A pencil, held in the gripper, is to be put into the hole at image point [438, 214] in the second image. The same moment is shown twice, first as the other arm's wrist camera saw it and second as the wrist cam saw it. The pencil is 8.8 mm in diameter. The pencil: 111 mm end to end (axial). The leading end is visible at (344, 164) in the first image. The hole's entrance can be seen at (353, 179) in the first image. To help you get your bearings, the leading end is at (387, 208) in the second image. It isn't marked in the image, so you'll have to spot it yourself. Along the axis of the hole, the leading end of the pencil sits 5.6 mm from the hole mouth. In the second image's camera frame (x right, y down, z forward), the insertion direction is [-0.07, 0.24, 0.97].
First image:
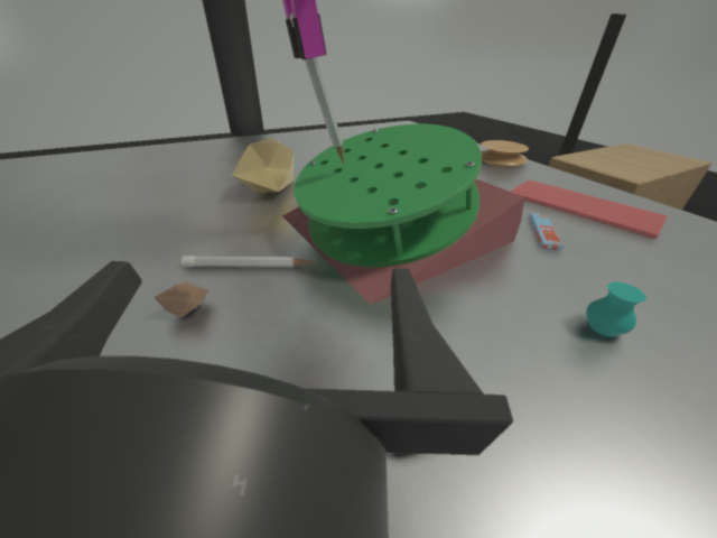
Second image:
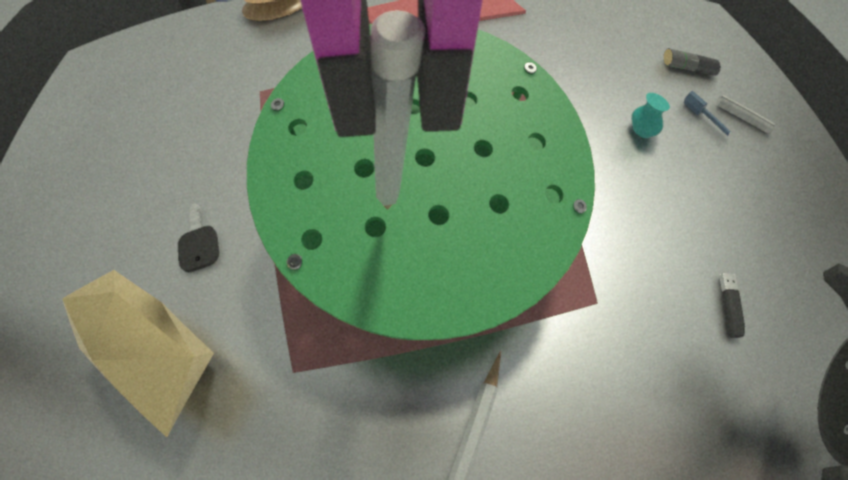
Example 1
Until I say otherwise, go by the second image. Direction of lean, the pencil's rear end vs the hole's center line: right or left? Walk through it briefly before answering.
Leading end at (387, 208)
50 mm back along its center line: (389, 163)
If it were straight, that would be at (385, 155)
The difference has a component of 5.5 px right
At about 3.39 px/mm, that's 5.5 / 3.39 = 1.6 mm
Its rear end leans asin(1.6 / 50) = 2° that way, so its leading end points left
So: Right
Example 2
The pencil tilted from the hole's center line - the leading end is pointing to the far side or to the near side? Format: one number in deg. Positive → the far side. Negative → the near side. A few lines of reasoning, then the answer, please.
Leading end at (387, 208)
50 mm back along its center line: (389, 163)
If it were straight, that would be at (385, 155)
The difference has a component of 6.5 px to the near side
At about 3.09 px/mm, that's 6.5 / 3.09 = 2.1 mm
Its rear end leans asin(2.1 / 50) = 2° that way, so its leading end points to the far side
So: 2
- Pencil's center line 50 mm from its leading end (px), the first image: (326, 107)
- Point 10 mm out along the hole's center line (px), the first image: (350, 169)
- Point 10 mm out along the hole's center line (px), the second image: (441, 207)
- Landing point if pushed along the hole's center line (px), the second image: (387, 212)
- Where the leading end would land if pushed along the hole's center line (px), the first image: (345, 170)
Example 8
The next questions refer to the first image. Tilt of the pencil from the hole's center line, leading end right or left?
Right
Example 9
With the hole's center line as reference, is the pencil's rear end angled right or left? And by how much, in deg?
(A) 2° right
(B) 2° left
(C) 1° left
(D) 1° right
B
